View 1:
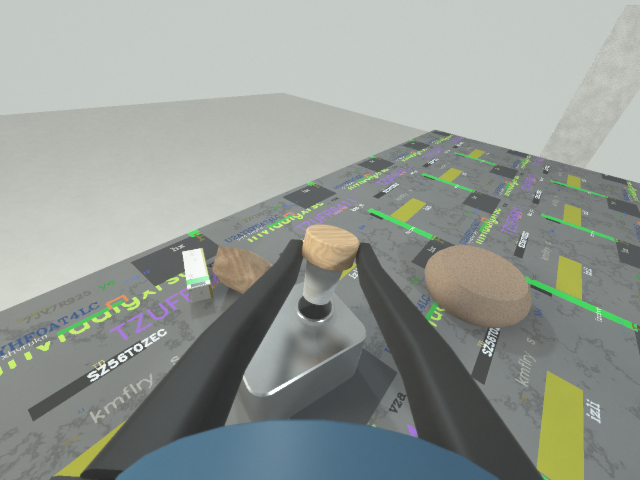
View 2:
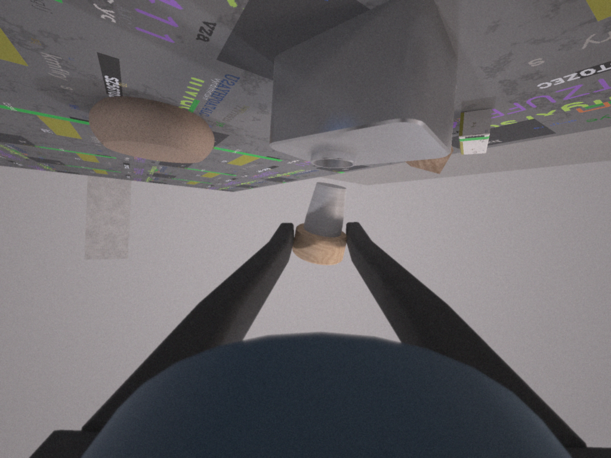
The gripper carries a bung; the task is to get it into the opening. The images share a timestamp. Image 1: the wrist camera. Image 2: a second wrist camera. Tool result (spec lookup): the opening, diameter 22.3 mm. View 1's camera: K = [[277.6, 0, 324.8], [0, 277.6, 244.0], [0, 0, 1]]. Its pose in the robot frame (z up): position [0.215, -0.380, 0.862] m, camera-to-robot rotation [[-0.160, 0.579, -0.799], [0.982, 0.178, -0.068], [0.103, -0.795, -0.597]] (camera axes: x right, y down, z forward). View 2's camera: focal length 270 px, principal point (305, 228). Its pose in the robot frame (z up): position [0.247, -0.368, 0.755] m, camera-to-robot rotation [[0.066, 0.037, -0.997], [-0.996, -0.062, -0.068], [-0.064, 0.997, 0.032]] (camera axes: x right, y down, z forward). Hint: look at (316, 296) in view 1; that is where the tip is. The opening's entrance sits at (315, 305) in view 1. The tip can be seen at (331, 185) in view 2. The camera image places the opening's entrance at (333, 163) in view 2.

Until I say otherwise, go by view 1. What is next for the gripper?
Swing the bung's back end 7.2° to the left and 14.4° toward the viewer, pivoting on its tip. Shift the bung 3.6 mm away from the viewer. Then guide it straight in.
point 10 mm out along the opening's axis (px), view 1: (316, 294)
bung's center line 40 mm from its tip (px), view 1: (332, 236)
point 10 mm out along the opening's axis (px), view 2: (331, 181)
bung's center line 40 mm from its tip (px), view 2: (317, 252)
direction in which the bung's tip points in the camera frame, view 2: [0.18, -0.94, -0.28]
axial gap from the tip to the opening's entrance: 12.6 mm
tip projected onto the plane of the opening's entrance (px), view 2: (333, 162)
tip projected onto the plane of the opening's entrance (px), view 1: (314, 309)
